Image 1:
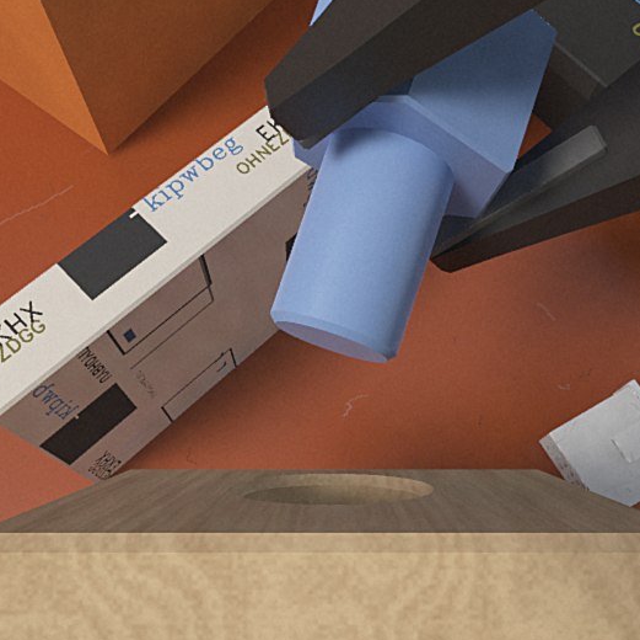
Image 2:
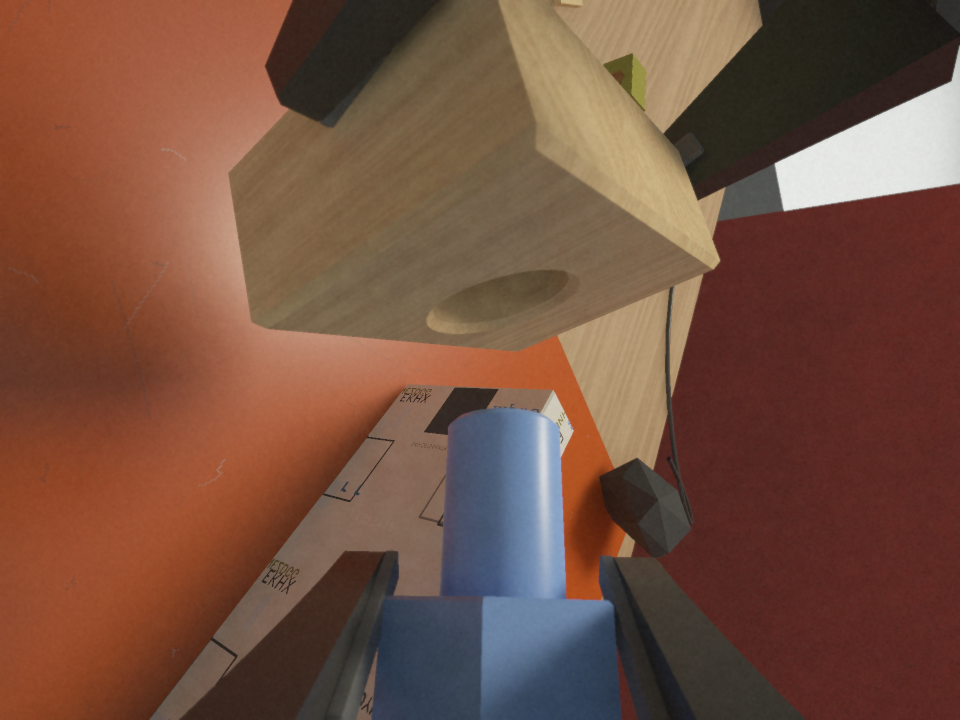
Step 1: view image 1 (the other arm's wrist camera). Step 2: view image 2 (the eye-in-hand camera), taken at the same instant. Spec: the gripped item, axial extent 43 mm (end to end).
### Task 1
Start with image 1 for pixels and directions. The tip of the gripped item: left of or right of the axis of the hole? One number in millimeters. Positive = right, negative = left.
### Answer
0.0
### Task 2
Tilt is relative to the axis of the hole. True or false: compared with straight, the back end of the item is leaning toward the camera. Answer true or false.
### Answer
false
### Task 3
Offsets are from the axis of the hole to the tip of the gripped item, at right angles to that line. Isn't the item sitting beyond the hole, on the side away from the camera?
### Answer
Yes
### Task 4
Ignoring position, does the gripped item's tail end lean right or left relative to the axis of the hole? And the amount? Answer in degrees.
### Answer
Right, 19°
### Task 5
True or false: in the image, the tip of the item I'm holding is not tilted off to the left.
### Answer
False
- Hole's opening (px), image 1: (331, 486)
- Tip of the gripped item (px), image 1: (331, 342)
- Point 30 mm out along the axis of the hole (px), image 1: (331, 231)
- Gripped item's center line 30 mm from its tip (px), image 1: (404, 123)
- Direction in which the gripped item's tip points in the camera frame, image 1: [-0.32, 0.95, -0.06]
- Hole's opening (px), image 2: (503, 305)
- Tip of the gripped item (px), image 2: (503, 424)
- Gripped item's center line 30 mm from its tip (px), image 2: (502, 648)
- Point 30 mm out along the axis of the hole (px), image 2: (556, 501)
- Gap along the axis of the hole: 17.4 mm
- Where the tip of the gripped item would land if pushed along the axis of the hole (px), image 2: (476, 318)
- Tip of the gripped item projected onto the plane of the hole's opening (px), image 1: (331, 480)
